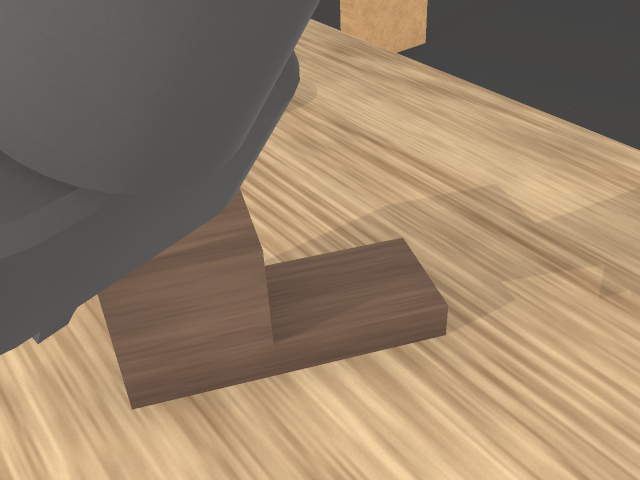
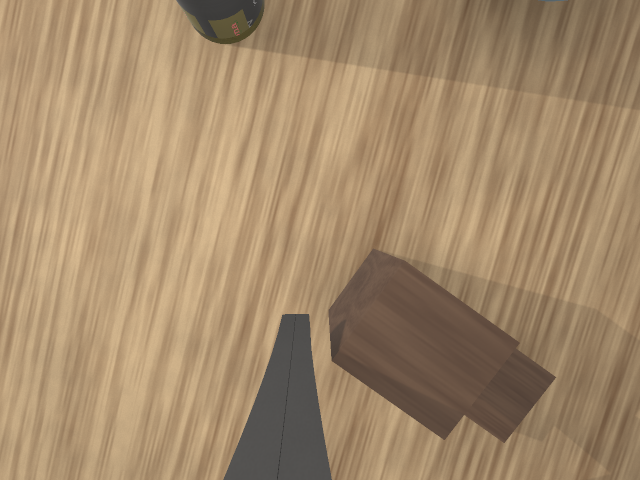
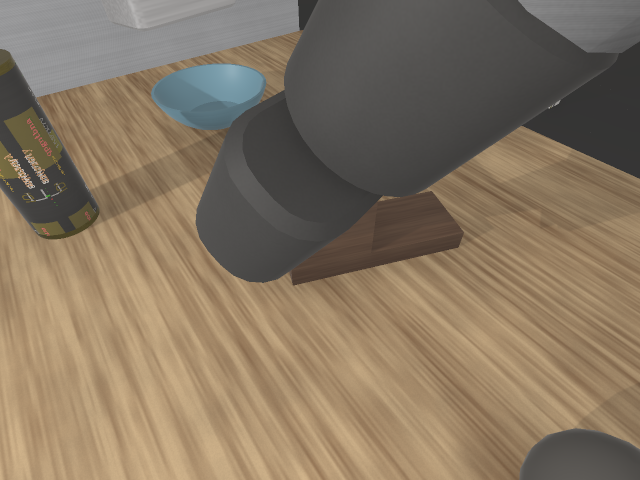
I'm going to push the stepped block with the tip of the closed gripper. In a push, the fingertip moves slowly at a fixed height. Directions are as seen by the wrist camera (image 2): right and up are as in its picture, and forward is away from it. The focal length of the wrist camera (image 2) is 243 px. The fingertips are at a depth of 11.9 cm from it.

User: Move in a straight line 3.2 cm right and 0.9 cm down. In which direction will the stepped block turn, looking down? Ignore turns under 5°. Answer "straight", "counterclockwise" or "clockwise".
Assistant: straight
